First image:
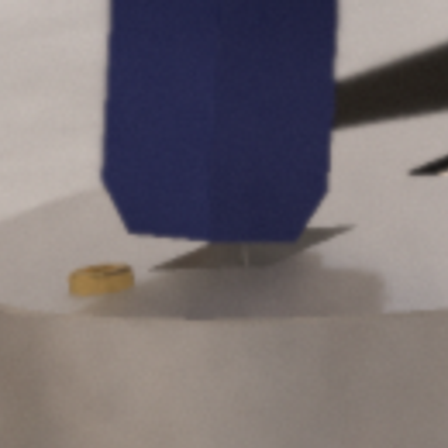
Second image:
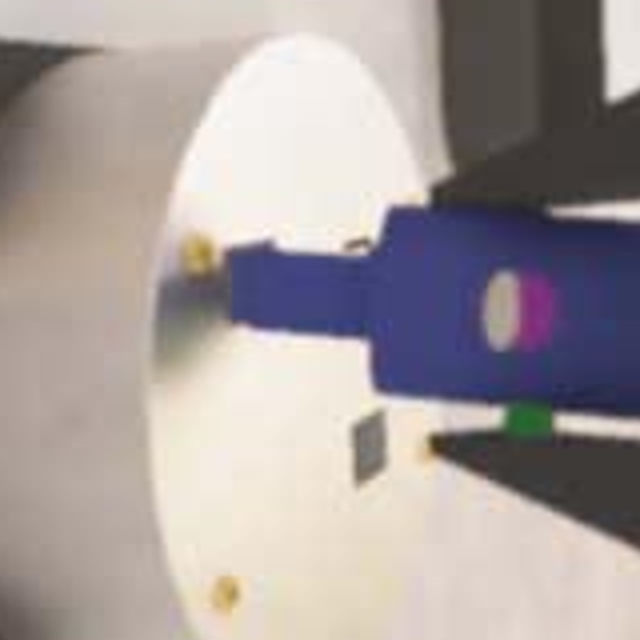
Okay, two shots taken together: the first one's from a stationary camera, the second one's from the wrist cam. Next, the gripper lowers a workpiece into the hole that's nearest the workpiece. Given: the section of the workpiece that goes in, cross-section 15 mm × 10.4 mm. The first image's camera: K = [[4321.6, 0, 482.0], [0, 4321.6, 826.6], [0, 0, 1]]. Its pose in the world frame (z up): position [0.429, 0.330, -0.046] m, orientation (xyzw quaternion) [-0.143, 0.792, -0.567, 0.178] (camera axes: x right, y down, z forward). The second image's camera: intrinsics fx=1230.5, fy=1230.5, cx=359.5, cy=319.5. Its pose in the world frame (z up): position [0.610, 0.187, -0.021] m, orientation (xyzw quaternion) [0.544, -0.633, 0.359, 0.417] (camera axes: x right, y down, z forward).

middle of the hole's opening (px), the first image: (253, 247)
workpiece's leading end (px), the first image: (212, 238)
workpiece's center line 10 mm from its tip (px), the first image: (220, 104)
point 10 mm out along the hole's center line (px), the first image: (235, 118)
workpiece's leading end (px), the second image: (243, 288)
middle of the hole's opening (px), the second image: (252, 281)
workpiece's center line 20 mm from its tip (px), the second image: (396, 300)
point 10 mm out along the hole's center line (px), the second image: (320, 280)
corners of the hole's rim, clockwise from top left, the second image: (221, 246), (275, 236), (280, 312), (227, 329)
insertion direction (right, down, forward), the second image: [-0.92, 0.00, 0.39]
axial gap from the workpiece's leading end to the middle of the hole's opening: 2 mm
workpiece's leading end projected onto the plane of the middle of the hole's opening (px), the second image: (230, 288)
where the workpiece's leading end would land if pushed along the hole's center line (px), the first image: (216, 264)
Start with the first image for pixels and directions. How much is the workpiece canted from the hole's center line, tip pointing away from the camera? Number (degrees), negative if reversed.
-6
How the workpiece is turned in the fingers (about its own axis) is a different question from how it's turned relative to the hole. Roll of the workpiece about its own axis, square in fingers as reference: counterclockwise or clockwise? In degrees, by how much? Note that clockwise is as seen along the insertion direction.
1 degree counterclockwise
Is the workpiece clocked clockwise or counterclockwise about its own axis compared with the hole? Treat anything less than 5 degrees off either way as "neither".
clockwise
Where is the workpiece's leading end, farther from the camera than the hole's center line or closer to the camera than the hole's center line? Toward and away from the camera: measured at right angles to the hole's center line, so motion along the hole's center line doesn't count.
closer
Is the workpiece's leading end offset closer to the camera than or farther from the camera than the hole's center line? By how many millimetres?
5 mm closer
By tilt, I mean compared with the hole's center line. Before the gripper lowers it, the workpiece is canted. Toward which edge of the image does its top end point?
Right
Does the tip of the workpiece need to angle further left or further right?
Further right
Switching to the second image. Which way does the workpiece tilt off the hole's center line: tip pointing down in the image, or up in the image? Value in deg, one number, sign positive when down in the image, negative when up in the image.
-5
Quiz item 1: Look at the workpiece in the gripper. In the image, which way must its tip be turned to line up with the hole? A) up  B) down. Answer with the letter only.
B
